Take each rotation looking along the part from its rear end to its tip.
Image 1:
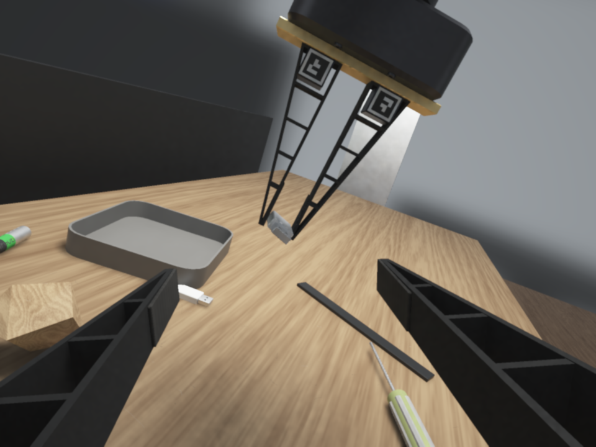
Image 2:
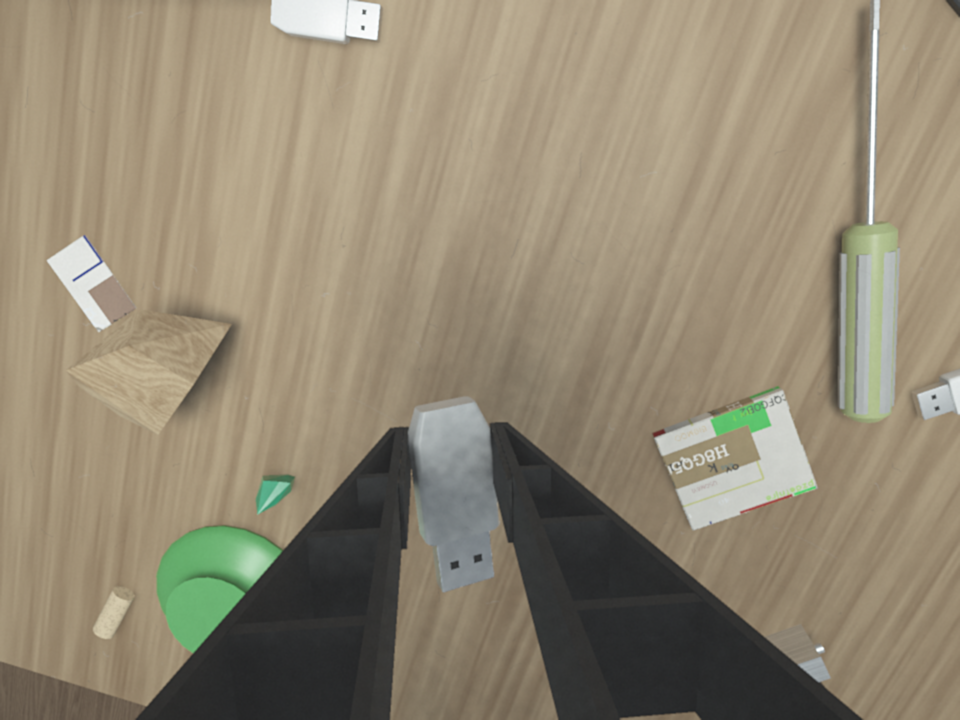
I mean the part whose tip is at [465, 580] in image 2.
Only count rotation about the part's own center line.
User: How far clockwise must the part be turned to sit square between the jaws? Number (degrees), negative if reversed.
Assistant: 16
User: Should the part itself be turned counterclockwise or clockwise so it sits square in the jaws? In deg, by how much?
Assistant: clockwise, 16°
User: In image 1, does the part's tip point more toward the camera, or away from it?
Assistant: toward
